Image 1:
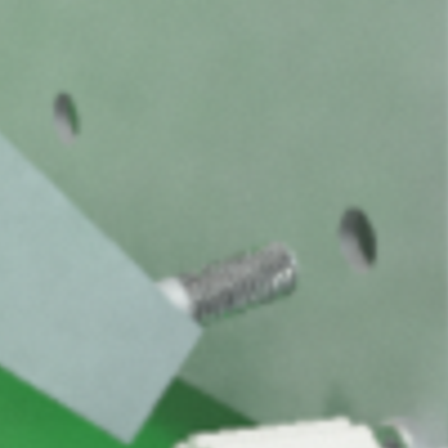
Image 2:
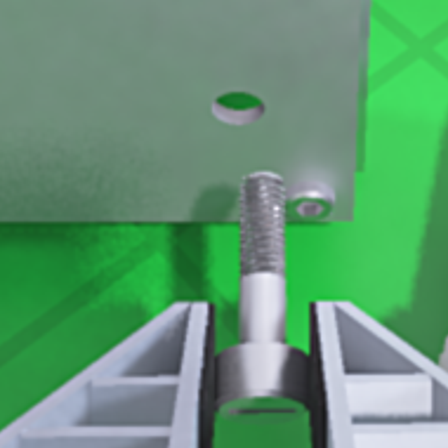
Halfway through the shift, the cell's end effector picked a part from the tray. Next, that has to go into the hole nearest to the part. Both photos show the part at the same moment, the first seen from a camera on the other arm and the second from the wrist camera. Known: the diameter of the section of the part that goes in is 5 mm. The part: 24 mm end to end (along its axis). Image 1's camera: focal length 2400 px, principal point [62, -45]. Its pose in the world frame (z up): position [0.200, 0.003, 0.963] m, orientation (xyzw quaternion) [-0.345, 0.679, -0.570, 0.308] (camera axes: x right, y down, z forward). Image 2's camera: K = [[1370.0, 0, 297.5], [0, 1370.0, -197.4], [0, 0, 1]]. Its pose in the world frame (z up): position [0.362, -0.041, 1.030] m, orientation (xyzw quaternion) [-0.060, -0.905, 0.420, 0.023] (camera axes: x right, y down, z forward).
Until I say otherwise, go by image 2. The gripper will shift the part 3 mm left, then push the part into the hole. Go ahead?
No. Swing the part's back end 8° toward the camera, pivoting on its tip. Then make that move, and slide it straight in.
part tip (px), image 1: [284, 266]
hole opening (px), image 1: [357, 240]
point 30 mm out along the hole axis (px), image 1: [63, 293]
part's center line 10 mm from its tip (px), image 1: [188, 301]
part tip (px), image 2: [262, 182]
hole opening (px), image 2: [238, 108]
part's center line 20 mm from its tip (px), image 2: [262, 369]
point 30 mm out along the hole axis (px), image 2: [226, 359]
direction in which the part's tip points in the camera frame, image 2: [-0.02, -0.75, 0.66]
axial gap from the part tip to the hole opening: 10 mm
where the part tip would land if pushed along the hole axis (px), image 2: [264, 109]
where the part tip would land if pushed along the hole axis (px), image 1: [376, 250]
